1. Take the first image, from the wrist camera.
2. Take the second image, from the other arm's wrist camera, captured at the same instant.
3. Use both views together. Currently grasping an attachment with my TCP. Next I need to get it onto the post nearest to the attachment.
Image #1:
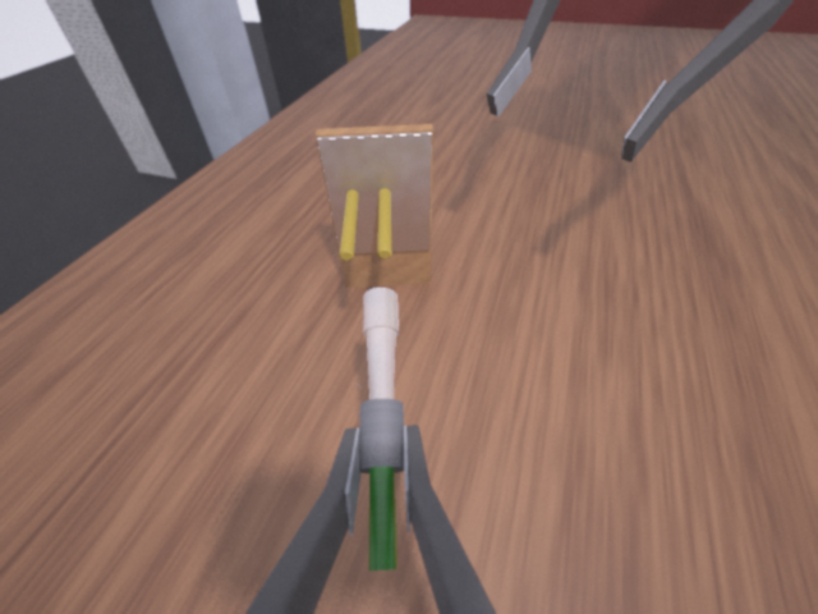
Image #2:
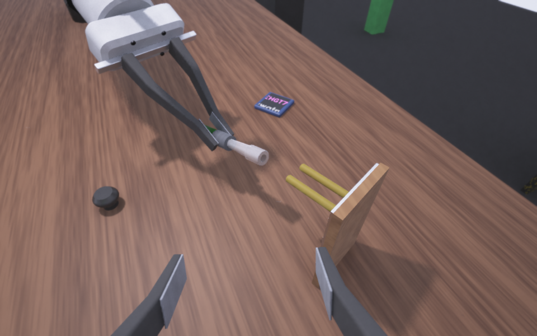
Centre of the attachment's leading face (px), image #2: [263, 158]
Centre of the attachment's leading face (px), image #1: [380, 296]
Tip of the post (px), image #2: [287, 177]
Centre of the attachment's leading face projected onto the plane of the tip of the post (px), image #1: [381, 252]
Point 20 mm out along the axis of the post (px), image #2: [270, 165]
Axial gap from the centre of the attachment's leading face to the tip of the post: 29.9 mm
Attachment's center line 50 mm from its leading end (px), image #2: [228, 142]
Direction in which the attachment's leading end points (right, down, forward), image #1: [-0.05, -0.86, 0.51]

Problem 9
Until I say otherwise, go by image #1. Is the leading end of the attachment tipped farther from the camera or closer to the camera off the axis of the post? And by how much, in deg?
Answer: Closer, 13°

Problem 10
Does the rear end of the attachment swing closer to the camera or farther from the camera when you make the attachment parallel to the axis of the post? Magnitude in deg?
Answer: Closer, 13°
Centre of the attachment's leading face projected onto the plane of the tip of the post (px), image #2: [288, 175]

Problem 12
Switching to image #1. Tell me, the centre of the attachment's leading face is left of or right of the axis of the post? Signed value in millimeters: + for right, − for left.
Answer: -1.8

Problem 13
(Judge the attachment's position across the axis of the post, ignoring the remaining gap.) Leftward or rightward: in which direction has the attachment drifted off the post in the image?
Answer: Leftward
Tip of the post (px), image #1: [384, 254]
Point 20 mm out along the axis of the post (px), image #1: [384, 283]

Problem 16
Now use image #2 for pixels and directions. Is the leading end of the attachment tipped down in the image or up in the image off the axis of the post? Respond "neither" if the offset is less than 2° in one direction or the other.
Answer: Up

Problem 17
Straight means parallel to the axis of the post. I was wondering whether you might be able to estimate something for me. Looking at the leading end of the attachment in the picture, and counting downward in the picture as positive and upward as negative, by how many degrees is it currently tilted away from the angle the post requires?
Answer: -7°
